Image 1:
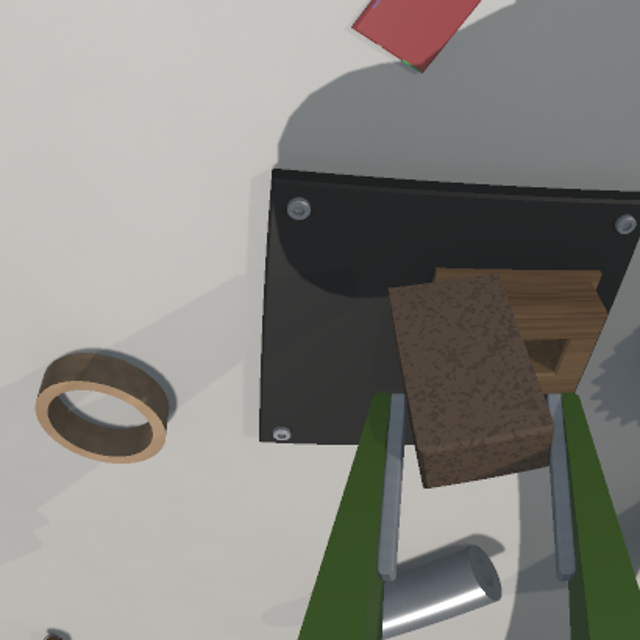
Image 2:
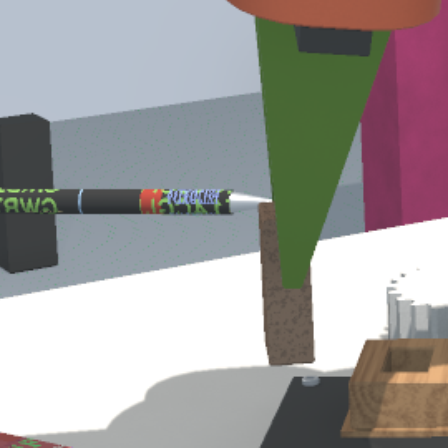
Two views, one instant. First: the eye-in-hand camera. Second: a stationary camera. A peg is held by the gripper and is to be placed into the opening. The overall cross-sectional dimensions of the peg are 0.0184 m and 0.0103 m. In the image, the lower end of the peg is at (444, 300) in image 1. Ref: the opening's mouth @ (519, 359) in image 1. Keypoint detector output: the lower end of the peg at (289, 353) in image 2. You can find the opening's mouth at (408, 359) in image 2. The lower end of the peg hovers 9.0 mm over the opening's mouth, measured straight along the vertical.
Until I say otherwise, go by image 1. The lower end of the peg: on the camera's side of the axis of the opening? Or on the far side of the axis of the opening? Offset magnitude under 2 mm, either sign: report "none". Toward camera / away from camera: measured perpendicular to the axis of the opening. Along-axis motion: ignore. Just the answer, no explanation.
camera's side
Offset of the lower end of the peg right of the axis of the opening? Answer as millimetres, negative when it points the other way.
-10
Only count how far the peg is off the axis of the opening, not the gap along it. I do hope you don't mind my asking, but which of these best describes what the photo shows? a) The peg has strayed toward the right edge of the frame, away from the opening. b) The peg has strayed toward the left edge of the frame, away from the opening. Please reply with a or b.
b
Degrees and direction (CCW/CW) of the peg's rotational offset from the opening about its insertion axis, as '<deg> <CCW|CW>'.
12.9 CCW
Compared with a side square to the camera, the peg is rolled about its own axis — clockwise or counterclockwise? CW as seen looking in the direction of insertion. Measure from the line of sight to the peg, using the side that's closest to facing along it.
clockwise
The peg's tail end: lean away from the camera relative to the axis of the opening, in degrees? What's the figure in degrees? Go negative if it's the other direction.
0.0
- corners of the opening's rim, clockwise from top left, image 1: (482, 342), (568, 340), (554, 374), (471, 377)
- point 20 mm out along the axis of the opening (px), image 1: (546, 433)
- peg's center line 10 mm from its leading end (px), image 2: (287, 310)
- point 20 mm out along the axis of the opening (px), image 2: (405, 277)
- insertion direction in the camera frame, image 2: [0.04, 0.99, 0.13]
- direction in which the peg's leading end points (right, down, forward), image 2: [0.04, 0.99, 0.13]
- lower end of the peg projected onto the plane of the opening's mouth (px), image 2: (291, 391)
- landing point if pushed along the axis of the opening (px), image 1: (435, 267)
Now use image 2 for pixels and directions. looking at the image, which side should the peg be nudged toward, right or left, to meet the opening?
right
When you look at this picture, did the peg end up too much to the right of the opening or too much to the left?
left
